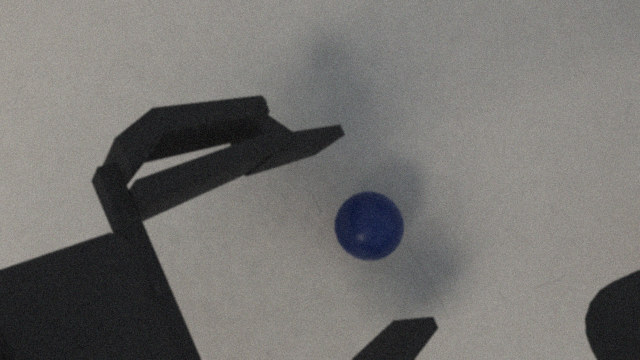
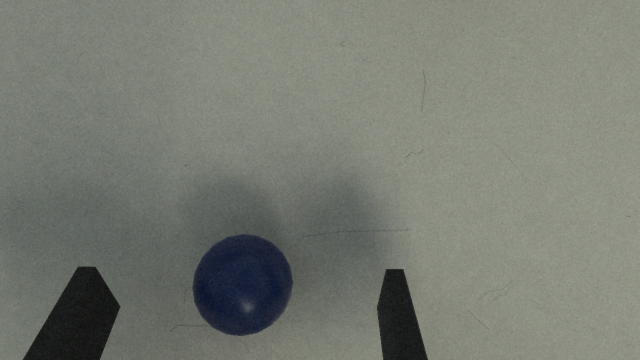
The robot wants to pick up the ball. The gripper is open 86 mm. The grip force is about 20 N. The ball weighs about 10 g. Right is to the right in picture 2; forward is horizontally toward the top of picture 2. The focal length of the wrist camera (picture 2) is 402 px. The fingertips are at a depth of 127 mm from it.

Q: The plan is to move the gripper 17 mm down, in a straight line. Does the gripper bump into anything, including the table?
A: Yes
